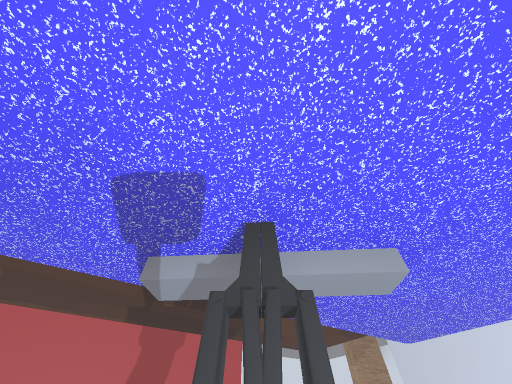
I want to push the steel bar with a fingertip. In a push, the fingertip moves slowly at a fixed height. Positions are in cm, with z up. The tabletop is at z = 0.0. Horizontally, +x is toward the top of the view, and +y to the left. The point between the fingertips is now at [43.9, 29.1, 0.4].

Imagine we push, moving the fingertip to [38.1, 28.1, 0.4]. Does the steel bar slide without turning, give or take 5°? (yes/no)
yes

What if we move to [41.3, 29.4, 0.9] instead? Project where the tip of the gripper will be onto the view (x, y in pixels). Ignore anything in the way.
[255, 258]
